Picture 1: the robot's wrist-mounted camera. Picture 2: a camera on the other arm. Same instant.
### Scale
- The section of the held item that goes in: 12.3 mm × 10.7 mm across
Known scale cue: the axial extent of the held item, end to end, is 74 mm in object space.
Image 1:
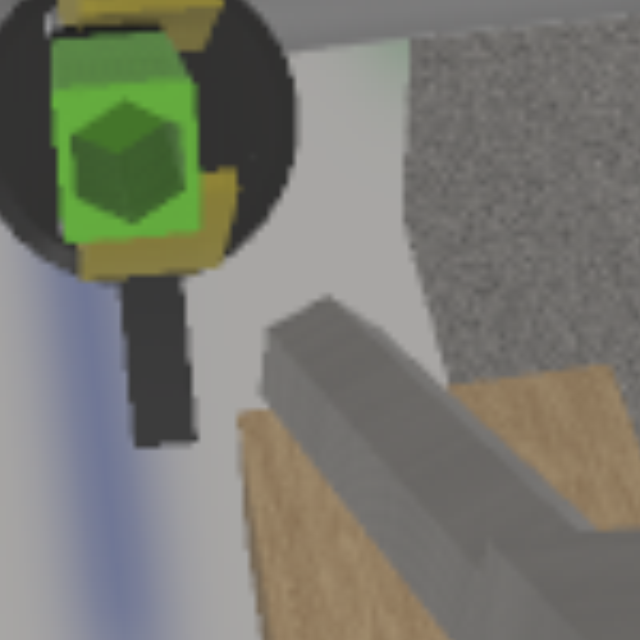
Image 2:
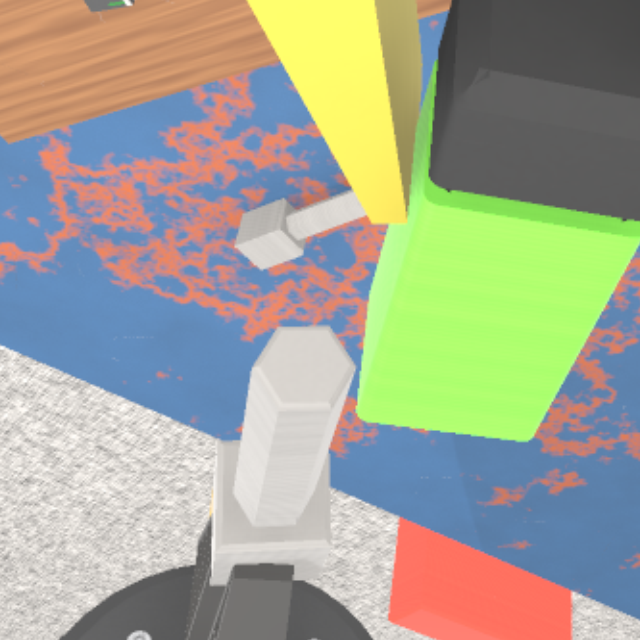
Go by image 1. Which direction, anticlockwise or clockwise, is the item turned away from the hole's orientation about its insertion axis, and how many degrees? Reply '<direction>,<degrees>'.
clockwise,9

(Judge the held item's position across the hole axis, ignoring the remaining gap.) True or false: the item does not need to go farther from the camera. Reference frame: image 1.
True

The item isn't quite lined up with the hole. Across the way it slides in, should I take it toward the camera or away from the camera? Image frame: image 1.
toward

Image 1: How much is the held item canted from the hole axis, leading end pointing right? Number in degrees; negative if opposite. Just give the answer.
-8

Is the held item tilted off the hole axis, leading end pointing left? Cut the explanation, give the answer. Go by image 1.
Yes
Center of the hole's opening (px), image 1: [128, 162]
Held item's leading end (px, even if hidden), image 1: [317, 358]
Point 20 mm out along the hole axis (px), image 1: [141, 215]
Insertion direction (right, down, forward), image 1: [-0.14, -0.26, 0.96]
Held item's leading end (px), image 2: [305, 365]
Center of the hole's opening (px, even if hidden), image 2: [449, 363]
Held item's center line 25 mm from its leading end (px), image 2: [288, 435]
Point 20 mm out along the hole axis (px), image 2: [411, 457]
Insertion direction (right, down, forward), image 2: [0.26, -0.63, -0.73]
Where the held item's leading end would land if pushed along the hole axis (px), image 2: [337, 224]
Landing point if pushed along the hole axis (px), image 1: [269, 262]
